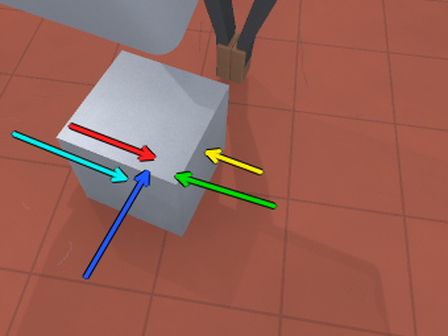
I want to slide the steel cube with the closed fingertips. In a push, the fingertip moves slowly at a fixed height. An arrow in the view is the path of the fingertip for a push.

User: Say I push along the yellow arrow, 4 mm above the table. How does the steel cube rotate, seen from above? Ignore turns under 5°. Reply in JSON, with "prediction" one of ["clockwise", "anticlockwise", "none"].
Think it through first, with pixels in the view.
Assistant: The push goes from [260, 172] to [207, 152].
In the view, it goes mostly left.
The center of mass is at [152, 145]. Projected to the push's height, it's at [157, 169].
The push's line passes above the center of mass.
Pushing left, above the center of mass, turns it counterclockwise.
Answer: {"prediction": "anticlockwise"}
